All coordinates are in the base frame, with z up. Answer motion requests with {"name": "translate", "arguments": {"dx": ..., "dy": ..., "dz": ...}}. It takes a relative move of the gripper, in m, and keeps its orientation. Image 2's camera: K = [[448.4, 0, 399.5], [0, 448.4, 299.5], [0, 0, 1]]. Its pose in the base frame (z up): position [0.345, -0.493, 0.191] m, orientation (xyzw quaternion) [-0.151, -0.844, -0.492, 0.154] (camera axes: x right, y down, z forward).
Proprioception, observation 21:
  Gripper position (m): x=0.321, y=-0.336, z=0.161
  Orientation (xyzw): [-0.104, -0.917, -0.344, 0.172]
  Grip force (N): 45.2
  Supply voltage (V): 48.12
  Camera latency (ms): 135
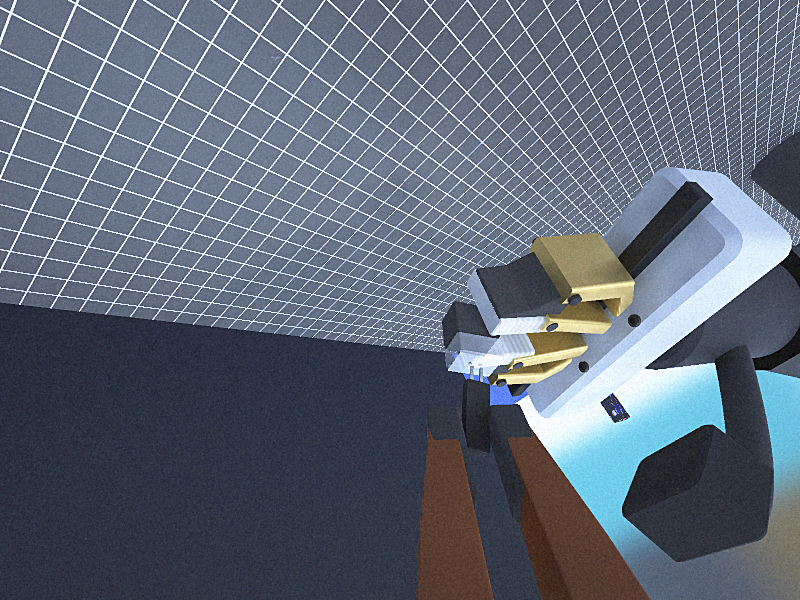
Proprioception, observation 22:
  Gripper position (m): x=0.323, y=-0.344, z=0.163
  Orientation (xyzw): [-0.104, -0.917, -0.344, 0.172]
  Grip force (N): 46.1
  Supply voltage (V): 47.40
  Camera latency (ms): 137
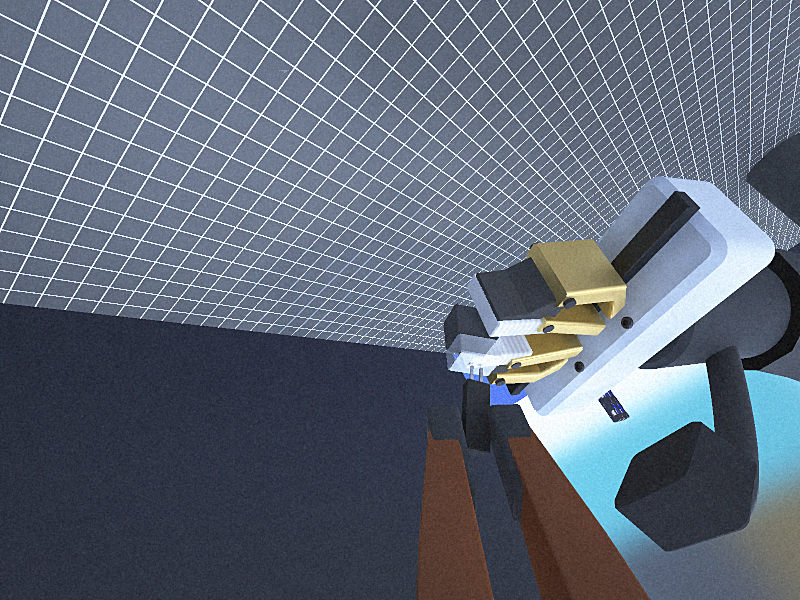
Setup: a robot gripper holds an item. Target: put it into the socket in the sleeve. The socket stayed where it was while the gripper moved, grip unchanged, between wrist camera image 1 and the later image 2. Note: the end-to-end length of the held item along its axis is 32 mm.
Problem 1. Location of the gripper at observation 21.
x=0.321, y=-0.336, z=0.161
